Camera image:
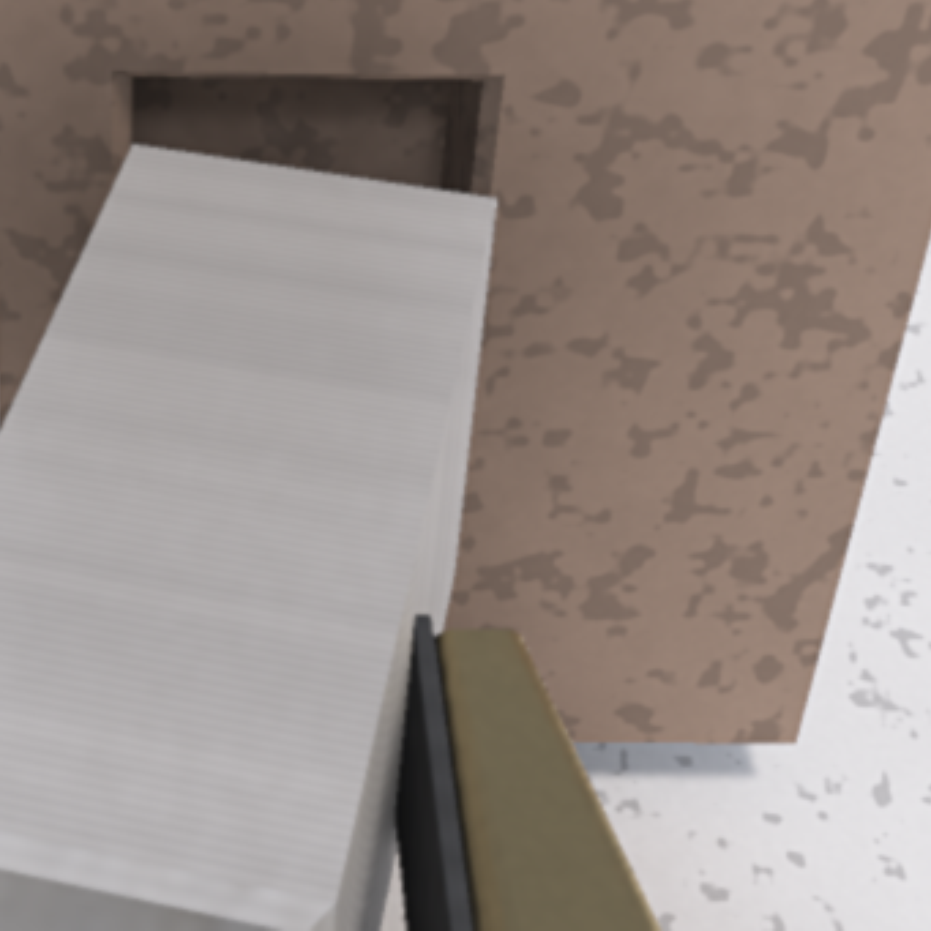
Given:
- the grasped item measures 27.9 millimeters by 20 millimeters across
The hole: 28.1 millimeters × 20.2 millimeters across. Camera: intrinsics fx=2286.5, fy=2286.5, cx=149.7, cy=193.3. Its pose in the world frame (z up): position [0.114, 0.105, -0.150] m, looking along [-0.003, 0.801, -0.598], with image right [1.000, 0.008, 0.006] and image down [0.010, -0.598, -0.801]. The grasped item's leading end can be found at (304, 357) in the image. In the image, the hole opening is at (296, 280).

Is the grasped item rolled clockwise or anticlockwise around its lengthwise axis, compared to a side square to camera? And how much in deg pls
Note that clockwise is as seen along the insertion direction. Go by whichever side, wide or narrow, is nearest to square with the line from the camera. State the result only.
11 degrees anticlockwise
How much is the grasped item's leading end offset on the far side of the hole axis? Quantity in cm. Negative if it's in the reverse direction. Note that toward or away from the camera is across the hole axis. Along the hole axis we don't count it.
-0.03
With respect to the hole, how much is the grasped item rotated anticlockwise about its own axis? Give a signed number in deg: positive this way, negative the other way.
0
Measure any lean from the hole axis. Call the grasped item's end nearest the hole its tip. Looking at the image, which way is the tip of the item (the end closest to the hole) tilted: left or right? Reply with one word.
right
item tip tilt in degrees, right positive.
14
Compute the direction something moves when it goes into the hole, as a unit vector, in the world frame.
[0.00, 1.00, 0.00]
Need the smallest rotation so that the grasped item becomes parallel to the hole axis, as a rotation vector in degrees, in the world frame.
[1, 0, 14]
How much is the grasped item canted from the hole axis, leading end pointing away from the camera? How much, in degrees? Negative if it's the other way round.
2
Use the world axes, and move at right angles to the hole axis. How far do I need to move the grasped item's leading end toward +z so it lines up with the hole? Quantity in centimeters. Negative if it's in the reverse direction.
-0.03
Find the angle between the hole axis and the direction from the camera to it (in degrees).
39
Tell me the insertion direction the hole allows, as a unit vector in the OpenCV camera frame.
[0.01, -0.60, 0.80]
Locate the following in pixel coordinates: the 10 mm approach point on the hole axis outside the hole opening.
(304, 390)
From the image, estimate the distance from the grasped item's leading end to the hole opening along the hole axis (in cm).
0.75
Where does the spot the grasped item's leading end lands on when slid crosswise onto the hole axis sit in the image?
(302, 361)
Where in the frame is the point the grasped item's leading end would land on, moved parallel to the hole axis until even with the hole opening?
(298, 275)
